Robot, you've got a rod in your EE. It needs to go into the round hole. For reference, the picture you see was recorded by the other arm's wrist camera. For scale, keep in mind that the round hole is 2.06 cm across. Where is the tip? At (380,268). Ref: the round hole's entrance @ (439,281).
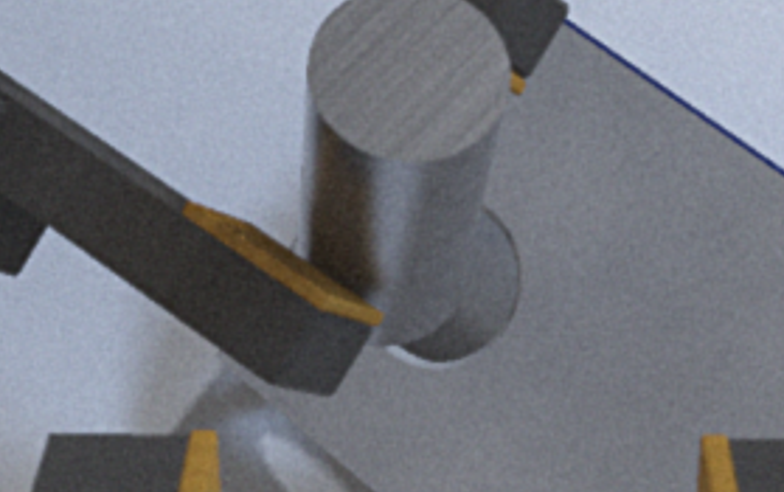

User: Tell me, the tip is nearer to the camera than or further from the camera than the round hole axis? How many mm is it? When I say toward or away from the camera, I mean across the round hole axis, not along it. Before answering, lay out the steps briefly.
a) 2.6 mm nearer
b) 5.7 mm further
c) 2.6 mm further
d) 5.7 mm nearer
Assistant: Tip at (380,268), round hole at (439,281)
Gap along the axis ≈ 23.6 mm
Pushed straight in, it lands at (456,290)
Its miss has a component of 19.0 px nearer to the camera
Scale that way ≈ 7.21 px/mm
Offset = 19.0 / 7.21 = 2.6 mm
Answer: a
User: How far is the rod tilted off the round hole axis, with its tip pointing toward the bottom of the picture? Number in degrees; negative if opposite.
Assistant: 25
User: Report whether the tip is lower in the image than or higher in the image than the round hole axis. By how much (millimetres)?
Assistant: 0.6 mm lower
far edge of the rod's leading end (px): (304,233)
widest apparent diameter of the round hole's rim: 161 px
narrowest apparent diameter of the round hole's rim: 147 px
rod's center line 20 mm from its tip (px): (391,191)
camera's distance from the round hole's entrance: 26.2 cm
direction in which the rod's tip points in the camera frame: [-0.08, 0.40, 0.91]
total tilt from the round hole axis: 32°
